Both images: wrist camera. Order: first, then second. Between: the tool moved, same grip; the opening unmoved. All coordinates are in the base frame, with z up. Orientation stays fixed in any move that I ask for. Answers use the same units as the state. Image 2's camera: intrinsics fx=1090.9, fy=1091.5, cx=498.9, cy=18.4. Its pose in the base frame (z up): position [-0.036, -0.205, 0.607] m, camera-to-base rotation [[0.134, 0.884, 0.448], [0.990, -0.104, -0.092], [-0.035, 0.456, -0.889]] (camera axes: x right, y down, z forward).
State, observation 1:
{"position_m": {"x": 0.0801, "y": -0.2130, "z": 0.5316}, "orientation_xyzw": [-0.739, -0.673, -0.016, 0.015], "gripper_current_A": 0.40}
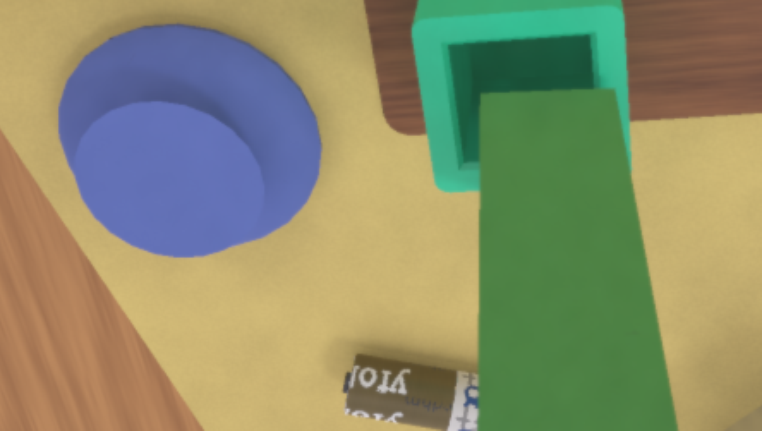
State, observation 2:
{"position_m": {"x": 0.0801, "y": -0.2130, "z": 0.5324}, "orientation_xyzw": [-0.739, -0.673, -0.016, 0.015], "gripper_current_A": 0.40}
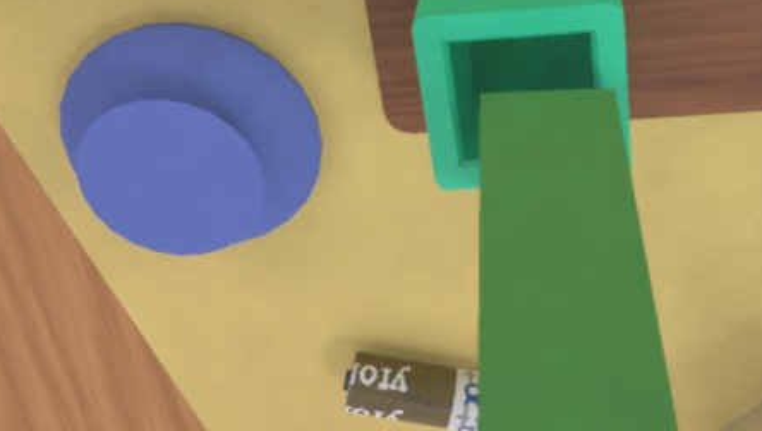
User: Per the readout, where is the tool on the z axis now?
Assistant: 0.5324 m
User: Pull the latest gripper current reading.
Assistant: 0.40 A
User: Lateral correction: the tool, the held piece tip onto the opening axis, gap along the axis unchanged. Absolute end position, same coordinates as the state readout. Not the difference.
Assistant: {"x": 0.0727, "y": -0.2164, "z": 0.5324}
